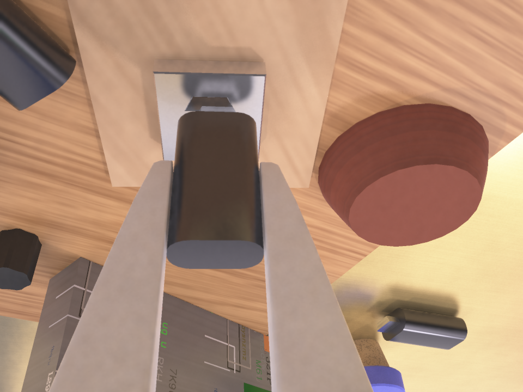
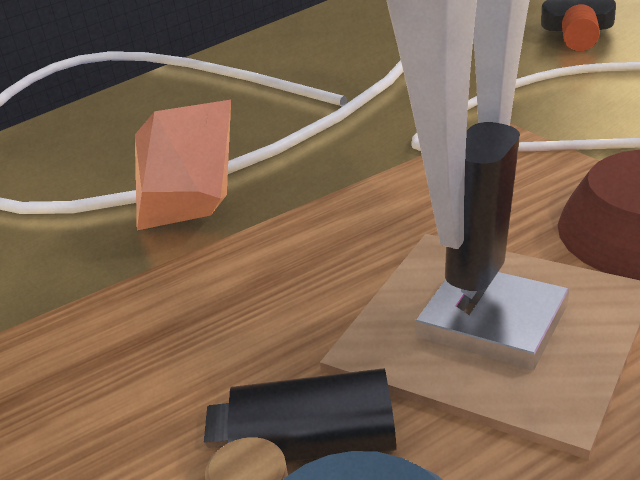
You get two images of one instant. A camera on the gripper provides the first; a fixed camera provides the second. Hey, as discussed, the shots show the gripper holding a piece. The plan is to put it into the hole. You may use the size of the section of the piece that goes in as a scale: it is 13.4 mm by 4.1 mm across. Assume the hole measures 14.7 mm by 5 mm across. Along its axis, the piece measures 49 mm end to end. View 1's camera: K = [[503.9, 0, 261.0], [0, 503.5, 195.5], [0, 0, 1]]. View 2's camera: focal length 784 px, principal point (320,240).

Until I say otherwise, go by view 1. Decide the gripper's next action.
Swing the piece's tail end 4° nearer to the camera, pivoting on its leading end. Move the piece 2.2 mm to the left. Then guide it straight in.
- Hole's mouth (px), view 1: (210,104)
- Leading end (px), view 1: (217,111)
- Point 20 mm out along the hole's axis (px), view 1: (208,150)
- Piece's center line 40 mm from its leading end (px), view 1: (215,223)
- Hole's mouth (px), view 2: (470,298)
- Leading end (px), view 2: (473,285)
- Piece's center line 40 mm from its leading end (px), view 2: (483,171)
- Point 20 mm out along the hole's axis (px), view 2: (470,243)
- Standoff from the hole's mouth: 3.2 mm
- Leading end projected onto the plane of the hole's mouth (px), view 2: (473,294)
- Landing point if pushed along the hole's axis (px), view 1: (217,104)

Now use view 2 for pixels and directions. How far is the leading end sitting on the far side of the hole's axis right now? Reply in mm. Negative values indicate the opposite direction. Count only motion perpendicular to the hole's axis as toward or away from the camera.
2.1

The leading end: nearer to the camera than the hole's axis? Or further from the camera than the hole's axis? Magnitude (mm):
Further, 2.1 mm
